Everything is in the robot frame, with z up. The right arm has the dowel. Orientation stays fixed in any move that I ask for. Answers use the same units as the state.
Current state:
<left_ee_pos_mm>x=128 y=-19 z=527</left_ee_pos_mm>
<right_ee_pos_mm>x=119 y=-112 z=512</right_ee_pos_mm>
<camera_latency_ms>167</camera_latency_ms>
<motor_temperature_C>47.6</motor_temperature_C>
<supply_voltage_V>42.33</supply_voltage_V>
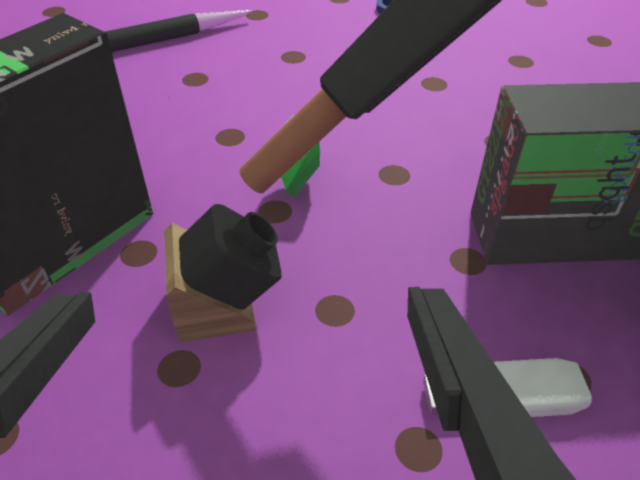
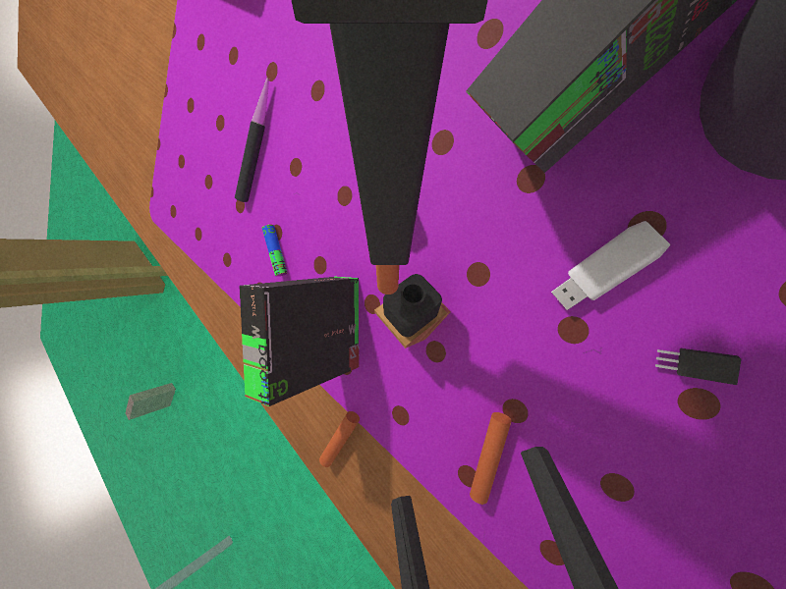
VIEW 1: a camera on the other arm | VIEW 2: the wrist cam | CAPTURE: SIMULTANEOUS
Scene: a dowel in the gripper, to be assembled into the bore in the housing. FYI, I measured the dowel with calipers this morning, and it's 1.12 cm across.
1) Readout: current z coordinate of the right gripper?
512
